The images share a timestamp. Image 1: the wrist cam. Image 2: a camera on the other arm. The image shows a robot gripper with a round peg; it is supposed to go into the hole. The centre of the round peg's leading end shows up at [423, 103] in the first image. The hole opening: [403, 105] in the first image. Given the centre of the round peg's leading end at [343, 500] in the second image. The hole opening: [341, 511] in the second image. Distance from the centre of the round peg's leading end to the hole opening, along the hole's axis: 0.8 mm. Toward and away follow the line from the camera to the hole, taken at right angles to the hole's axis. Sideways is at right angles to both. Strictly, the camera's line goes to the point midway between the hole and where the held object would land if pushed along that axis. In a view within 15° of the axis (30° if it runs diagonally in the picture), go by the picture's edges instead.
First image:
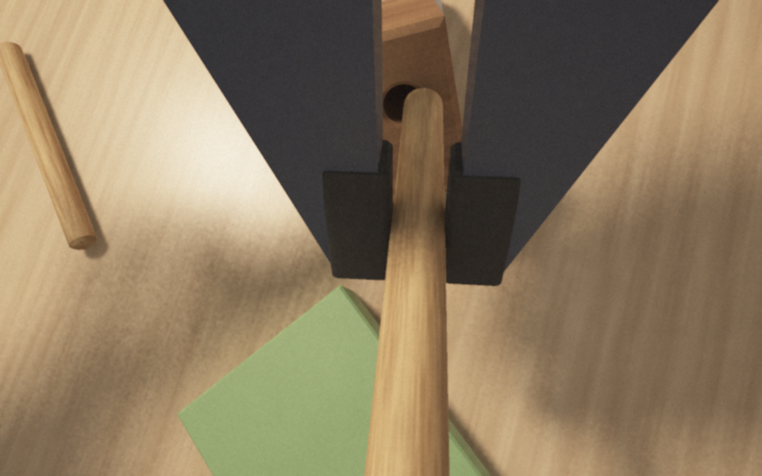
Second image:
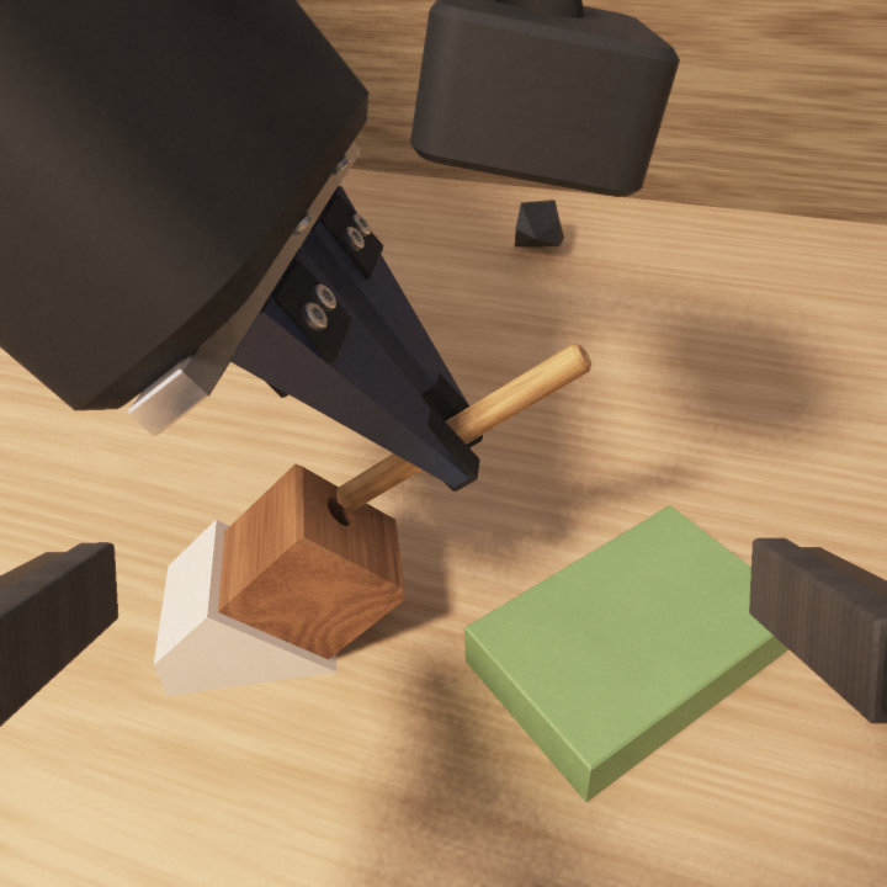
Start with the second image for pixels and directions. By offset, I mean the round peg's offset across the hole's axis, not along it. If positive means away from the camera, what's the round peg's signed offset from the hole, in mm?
+3.3 mm
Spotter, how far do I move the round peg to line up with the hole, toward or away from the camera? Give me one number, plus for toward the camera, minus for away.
+3.3 mm
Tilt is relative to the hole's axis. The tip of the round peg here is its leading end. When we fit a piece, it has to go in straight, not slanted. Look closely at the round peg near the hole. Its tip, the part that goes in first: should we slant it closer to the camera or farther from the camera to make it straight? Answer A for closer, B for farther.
A
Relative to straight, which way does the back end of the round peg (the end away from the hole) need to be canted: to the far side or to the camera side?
Far side
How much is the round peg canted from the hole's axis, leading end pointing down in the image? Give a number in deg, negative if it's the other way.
-9
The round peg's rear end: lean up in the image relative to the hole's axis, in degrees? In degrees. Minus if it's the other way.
-9
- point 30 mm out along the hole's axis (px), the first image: [417, 178]
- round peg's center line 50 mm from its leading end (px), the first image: [414, 306]
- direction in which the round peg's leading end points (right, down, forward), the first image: [0.08, -0.66, 0.75]
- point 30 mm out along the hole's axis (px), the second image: [421, 440]
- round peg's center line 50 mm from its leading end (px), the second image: [498, 406]
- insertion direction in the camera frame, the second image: [-0.69, 0.61, 0.39]
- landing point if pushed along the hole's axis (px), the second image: [341, 502]
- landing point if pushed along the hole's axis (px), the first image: [422, 102]
